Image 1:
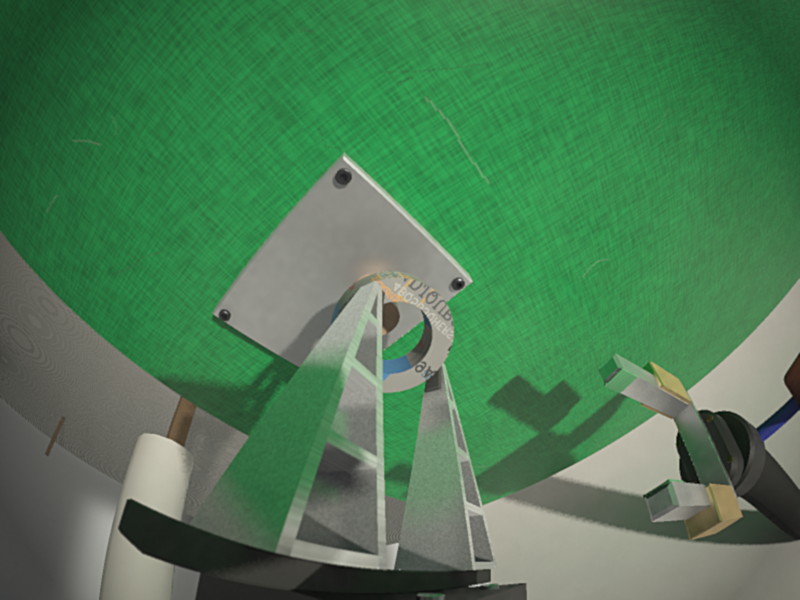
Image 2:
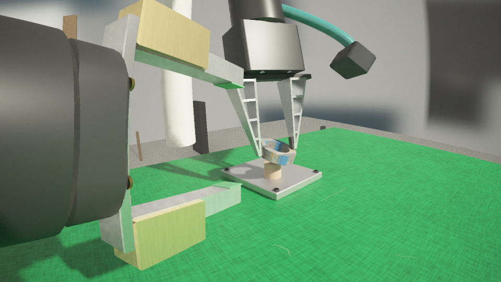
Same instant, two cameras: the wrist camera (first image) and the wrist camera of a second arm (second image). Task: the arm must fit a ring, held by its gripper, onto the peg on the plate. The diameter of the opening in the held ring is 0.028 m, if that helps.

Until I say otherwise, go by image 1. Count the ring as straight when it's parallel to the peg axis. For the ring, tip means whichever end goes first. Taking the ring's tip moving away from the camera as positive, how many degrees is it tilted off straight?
18°
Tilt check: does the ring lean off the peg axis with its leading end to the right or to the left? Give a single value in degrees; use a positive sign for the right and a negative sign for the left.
-7
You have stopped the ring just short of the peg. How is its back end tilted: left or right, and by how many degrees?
Right, 7°
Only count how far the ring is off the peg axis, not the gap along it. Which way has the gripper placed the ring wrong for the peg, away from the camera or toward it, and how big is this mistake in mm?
Toward the camera, 2 mm.
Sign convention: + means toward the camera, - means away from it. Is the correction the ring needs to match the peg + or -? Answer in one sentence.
The correction is -.
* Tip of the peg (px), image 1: [375, 318]
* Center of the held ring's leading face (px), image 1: [388, 327]
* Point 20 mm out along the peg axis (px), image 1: [378, 353]
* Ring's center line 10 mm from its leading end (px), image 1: [394, 338]
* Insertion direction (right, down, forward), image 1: [-0.12, -0.59, 0.80]
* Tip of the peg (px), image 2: [272, 161]
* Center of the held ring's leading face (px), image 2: [274, 155]
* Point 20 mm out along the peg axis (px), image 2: [272, 145]
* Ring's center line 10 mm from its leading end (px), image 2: [277, 147]
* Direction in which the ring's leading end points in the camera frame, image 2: [-0.28, 0.89, 0.35]
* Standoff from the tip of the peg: 9 mm
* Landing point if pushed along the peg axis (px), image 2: [274, 163]
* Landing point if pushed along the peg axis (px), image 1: [386, 312]
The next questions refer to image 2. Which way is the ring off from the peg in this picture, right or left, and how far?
Right, 3 mm
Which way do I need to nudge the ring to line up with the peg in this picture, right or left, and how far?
Left, 3 mm
